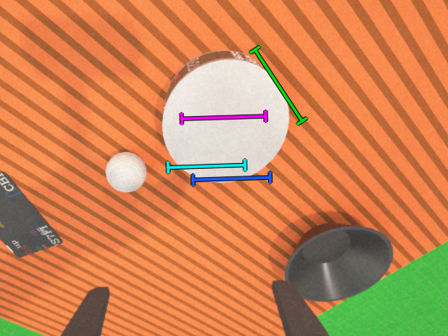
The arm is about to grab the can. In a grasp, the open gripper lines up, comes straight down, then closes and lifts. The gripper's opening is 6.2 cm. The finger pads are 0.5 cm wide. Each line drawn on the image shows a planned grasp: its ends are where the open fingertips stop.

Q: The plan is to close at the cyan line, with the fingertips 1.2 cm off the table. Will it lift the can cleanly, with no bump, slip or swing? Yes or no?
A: No
